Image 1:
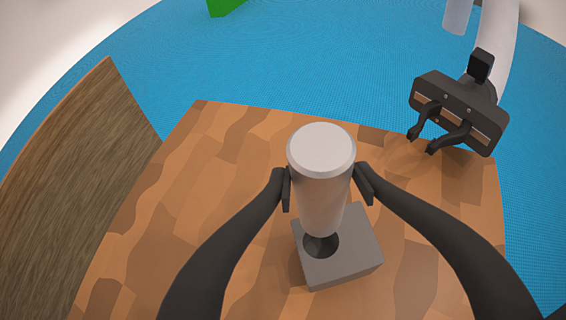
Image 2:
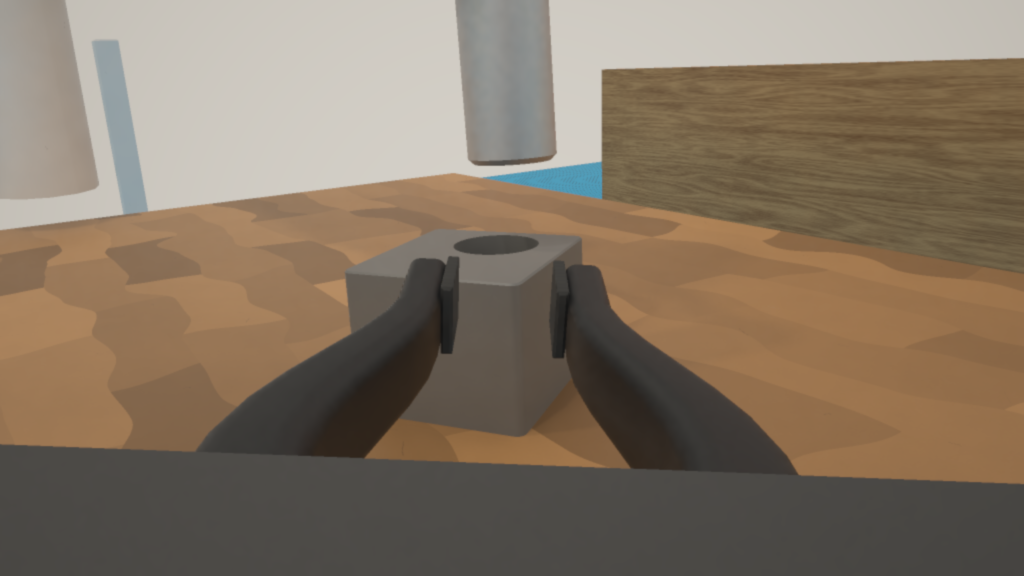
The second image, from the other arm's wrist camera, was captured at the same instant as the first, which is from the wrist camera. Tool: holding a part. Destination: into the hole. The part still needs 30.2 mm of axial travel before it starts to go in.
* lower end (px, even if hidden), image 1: (320, 218)
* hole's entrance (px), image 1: (320, 241)
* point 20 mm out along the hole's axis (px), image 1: (321, 233)
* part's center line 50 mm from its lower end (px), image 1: (321, 188)
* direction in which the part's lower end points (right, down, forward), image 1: [0.12, 0.54, 0.83]
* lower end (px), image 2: (512, 161)
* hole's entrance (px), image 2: (496, 244)
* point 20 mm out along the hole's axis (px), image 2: (493, 189)
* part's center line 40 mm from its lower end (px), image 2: (504, 40)
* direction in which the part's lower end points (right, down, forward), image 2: [0.07, 0.97, 0.25]
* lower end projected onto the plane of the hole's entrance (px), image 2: (515, 246)
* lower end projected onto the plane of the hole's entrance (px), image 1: (319, 232)
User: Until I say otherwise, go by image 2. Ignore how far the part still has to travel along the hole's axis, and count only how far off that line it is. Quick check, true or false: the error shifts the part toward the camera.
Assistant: True
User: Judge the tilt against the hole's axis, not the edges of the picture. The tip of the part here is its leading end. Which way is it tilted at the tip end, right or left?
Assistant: right
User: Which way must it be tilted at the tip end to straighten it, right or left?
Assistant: left
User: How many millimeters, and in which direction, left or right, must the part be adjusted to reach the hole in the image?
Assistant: 7.0 mm, left
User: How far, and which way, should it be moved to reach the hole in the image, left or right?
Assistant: 7.0 mm left
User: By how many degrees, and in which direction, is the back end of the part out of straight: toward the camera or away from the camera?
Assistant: 2°, away from the camera
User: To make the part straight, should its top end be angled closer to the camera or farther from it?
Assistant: It should be angled closer to the camera.
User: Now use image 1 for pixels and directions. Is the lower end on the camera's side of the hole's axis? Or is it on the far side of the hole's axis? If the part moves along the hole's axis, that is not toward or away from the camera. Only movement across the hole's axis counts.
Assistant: far side
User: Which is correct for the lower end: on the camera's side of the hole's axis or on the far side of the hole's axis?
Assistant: far side
